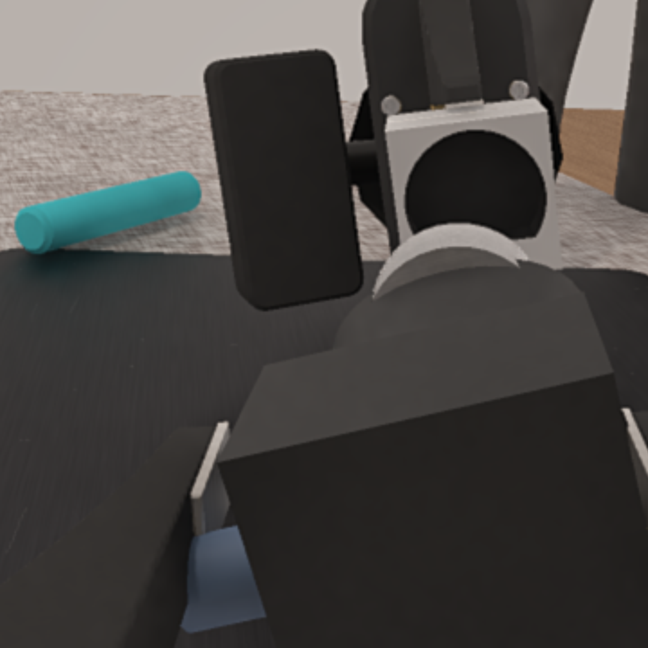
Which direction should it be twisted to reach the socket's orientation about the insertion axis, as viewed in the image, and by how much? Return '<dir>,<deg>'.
clockwise,7
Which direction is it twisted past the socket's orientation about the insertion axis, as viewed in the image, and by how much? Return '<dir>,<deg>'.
counterclockwise,7
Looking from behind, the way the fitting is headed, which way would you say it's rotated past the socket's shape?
Counterclockwise.
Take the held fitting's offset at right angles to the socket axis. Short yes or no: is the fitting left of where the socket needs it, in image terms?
Yes
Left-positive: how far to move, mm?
-5 mm
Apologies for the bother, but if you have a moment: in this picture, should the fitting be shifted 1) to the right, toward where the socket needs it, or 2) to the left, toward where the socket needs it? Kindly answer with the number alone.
1
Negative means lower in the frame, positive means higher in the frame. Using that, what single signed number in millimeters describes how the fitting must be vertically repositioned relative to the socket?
+2 mm
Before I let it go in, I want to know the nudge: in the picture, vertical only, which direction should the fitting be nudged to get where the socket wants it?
Up
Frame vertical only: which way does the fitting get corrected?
Toward the top
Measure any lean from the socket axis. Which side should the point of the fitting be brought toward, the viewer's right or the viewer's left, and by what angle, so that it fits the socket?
The viewer's left, 2°
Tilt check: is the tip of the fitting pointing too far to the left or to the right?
right
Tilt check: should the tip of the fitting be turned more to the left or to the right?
left
